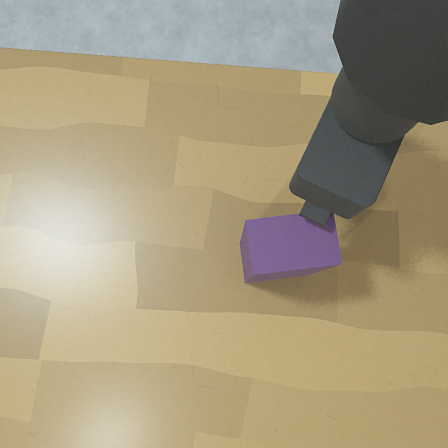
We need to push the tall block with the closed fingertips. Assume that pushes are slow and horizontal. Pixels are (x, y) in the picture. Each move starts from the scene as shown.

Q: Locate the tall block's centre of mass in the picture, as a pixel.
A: (282, 252)

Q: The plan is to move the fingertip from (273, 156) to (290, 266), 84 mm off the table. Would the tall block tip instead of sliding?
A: Yes.

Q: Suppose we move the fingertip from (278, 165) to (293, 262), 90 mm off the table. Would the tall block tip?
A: Yes
